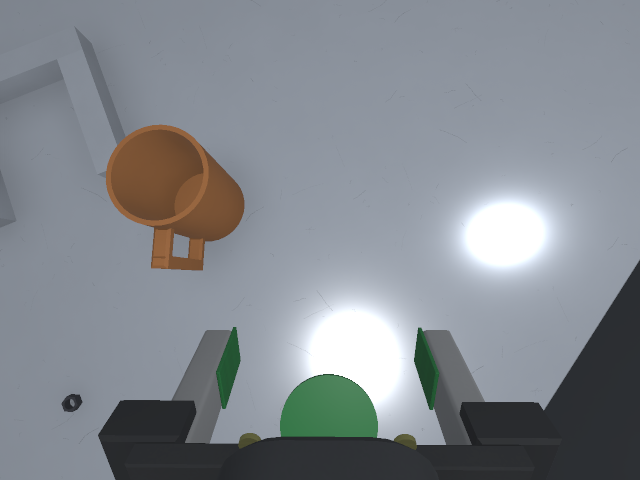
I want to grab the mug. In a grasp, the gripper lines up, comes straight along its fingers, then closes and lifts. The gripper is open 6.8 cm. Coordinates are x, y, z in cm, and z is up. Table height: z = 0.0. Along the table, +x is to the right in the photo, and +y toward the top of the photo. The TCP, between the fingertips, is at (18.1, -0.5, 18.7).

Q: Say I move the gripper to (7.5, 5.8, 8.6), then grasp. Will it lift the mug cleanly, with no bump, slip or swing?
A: Yes.

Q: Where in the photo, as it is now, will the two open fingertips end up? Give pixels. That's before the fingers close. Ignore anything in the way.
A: (126, 223) and (223, 222)

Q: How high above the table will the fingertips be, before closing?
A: 8.6 cm

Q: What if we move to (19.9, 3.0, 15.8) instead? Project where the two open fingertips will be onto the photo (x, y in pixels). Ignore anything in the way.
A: (293, 257) and (435, 257)

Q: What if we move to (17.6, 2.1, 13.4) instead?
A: (255, 275) and (380, 275)

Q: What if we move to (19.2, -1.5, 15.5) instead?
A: (277, 351) and (421, 352)
